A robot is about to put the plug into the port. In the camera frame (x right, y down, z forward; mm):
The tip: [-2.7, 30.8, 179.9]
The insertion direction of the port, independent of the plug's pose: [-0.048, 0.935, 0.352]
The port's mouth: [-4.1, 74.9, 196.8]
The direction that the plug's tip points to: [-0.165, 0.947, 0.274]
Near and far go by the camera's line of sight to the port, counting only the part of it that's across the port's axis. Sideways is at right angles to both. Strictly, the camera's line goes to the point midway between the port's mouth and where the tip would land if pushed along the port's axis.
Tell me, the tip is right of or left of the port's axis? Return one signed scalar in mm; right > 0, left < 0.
-1
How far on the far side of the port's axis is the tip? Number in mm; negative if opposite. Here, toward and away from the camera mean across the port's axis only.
0
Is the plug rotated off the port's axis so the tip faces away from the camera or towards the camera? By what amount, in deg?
Towards, 5°
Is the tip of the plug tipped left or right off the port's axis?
Left
